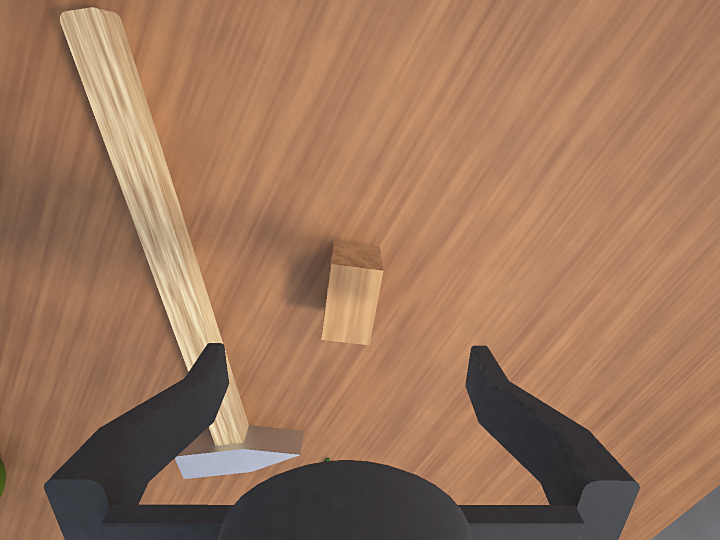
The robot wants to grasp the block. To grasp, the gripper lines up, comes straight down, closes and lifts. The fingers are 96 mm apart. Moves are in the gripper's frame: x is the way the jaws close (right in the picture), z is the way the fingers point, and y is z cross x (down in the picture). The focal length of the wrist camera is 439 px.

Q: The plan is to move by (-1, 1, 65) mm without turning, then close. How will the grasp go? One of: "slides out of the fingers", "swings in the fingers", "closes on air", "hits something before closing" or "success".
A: success

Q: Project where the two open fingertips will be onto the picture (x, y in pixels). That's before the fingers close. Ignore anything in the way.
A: (256, 291) and (436, 293)

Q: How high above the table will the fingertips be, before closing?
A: 24 mm
